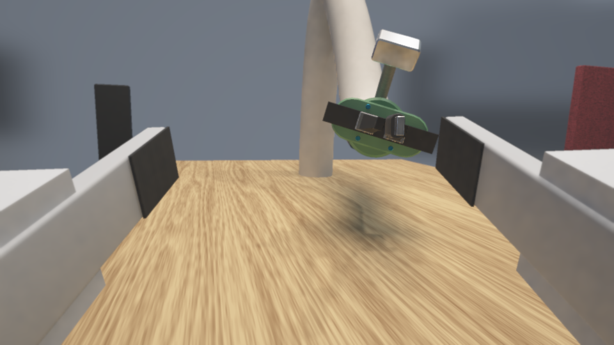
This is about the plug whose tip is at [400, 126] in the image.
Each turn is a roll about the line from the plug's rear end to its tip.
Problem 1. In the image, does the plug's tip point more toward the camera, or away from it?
Toward
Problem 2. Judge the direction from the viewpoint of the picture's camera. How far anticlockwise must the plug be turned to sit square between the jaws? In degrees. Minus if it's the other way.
-15.7
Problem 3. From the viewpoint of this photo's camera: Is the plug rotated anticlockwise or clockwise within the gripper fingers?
Anticlockwise
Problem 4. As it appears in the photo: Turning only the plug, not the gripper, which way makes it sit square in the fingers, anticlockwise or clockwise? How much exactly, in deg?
15.7° clockwise
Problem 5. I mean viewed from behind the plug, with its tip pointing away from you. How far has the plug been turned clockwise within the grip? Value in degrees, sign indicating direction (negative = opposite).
+15.7
